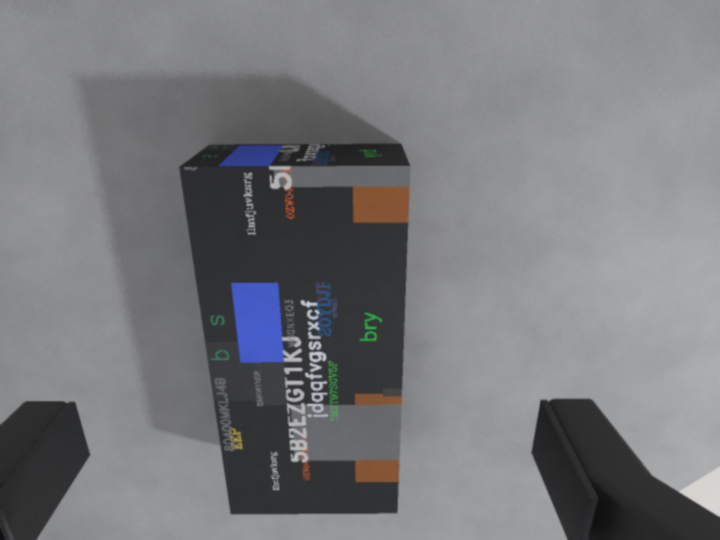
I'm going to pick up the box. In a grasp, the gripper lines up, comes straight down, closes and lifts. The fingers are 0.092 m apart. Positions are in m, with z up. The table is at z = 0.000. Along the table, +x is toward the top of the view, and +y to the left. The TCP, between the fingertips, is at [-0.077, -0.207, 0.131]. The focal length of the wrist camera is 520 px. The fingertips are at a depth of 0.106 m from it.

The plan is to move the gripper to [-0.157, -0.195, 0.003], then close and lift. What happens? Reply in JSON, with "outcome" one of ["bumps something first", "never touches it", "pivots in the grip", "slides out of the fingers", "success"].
{"outcome": "success"}
